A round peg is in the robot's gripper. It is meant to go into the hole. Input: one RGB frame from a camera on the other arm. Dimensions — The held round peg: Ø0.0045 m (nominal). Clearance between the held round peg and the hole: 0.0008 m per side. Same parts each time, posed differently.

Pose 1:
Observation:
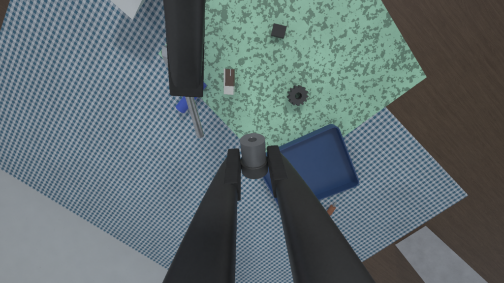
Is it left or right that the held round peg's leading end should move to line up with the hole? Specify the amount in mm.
right, 33 mm

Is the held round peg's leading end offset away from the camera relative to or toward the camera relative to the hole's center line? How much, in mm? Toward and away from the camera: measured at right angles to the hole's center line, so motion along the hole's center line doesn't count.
toward, 2 mm

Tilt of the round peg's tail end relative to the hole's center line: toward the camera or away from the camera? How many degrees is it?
away, 2°

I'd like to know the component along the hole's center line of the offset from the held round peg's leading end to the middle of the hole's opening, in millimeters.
10 mm

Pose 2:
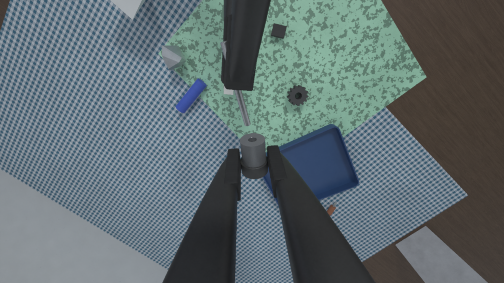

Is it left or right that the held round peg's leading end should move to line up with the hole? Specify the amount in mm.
right, 2 mm

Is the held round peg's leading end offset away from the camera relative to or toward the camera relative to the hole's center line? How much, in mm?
away, 8 mm

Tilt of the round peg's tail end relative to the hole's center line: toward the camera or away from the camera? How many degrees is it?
toward, 3°

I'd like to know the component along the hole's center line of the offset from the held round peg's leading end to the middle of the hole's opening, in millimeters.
7 mm

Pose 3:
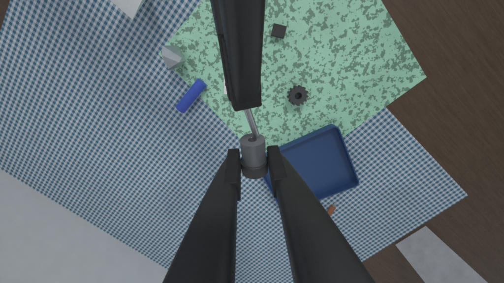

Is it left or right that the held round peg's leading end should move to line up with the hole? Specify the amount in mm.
left, 3 mm

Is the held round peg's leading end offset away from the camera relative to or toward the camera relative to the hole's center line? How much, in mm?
away, 3 mm

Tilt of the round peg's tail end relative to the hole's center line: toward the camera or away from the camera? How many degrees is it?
toward, 10°

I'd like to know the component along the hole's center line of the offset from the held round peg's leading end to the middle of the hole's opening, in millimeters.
1 mm

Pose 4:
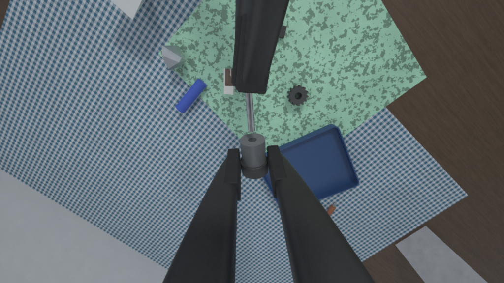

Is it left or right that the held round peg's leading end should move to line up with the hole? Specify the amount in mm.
0 mm

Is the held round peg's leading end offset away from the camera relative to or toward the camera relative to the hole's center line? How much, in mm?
0 mm

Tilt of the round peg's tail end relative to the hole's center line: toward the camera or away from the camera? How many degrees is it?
0°

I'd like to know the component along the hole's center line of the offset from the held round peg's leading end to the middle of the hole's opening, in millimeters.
7 mm

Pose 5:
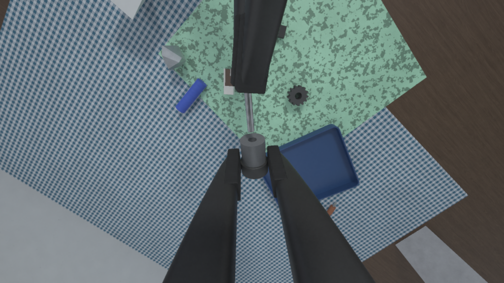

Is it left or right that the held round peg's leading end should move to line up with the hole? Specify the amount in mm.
0 mm

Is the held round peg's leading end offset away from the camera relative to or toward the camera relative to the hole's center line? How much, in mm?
0 mm

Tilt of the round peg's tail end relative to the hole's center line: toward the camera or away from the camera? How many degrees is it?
0°

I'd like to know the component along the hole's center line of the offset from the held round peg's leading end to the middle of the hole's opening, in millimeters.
7 mm
